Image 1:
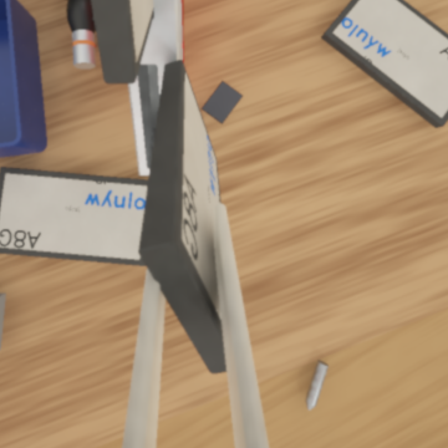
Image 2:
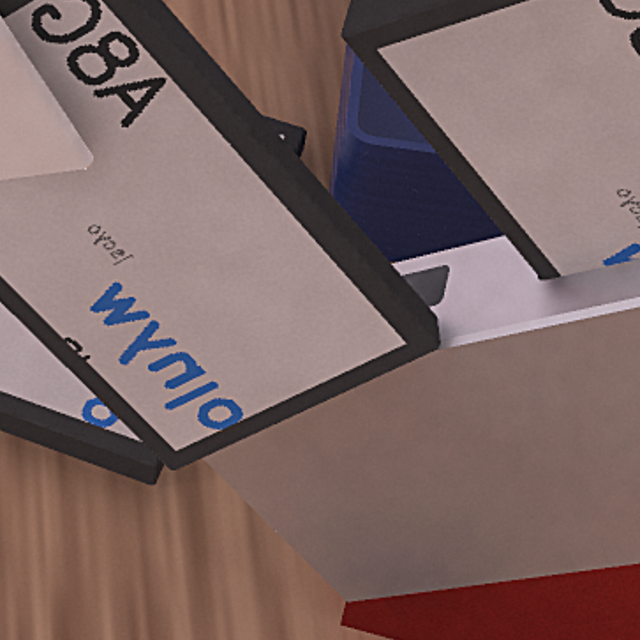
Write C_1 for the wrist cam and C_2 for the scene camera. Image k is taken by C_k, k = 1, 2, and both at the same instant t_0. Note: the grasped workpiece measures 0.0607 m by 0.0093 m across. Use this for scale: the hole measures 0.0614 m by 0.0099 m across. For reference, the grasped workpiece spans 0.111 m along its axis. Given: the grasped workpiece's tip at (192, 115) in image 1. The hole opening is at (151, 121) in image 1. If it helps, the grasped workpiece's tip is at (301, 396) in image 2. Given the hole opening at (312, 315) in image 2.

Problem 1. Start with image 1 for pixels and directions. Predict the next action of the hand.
Turn the grasped workpiece 16.9° clockwise, as seen from its tail end. Shift the grasped workpiece 20.5 mm to the left and 5.1 mm away from the viewer. Then guide it straight in.
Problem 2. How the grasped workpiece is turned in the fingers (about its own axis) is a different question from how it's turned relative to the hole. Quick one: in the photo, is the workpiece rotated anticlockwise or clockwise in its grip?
It's rotated anticlockwise in its grip.
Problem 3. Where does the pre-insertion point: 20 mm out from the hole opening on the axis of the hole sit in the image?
(148, 142)
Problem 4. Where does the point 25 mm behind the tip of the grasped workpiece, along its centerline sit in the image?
(192, 142)
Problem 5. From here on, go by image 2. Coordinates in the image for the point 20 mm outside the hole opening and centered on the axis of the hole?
(255, 253)
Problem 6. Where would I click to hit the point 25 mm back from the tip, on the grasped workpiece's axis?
(227, 318)
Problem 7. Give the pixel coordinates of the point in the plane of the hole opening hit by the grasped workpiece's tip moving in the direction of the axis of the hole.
(302, 396)
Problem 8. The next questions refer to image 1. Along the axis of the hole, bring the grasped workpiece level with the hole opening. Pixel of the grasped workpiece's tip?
(192, 115)
